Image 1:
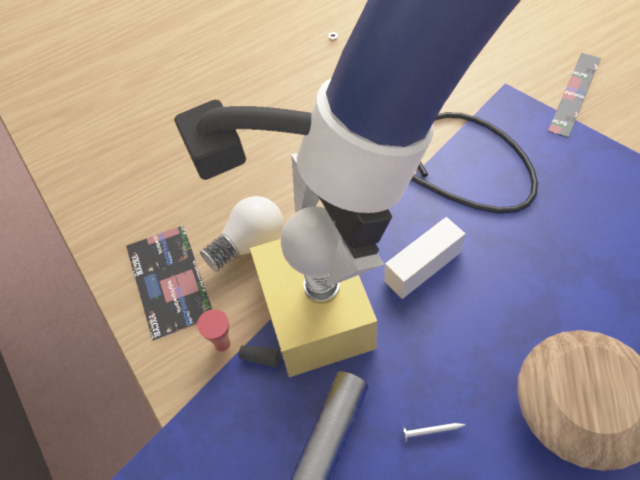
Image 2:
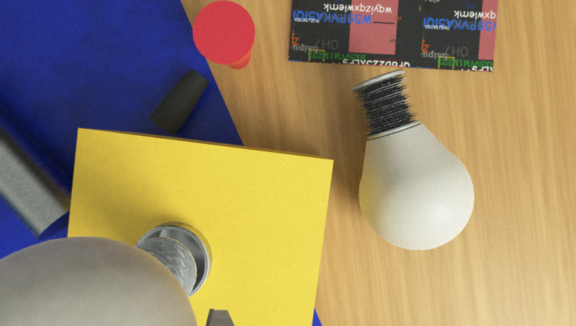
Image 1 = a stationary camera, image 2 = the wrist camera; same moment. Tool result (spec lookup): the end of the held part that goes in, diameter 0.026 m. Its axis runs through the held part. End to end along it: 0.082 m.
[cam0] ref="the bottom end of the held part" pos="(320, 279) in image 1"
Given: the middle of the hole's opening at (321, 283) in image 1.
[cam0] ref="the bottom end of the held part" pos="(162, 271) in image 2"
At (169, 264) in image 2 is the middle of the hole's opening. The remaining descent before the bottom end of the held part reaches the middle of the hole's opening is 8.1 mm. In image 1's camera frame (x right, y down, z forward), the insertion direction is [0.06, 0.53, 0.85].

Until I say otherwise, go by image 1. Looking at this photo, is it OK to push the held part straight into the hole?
Yes. It's lined up and straight, so slide it straight in.
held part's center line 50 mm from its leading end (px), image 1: (316, 246)
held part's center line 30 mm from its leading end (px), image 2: (126, 306)
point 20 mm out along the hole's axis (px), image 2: (150, 283)
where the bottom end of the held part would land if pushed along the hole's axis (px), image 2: (169, 264)
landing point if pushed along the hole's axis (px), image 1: (321, 284)
